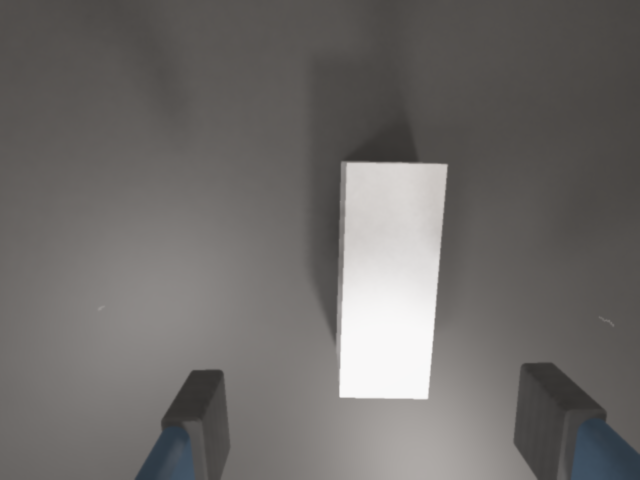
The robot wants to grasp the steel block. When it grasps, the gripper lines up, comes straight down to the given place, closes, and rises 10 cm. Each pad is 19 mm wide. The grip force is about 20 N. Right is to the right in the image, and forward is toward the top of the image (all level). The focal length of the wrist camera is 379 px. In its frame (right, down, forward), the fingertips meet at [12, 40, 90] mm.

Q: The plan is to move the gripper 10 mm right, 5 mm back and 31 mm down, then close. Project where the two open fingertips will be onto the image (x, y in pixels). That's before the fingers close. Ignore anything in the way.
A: [283, 360] and [496, 356]

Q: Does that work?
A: No

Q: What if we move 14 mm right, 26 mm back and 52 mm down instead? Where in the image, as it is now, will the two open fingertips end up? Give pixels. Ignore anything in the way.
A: [300, 382] and [477, 379]

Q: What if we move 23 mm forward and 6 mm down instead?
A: [228, 307] and [513, 300]

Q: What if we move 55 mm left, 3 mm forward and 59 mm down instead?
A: [121, 303] and [297, 299]
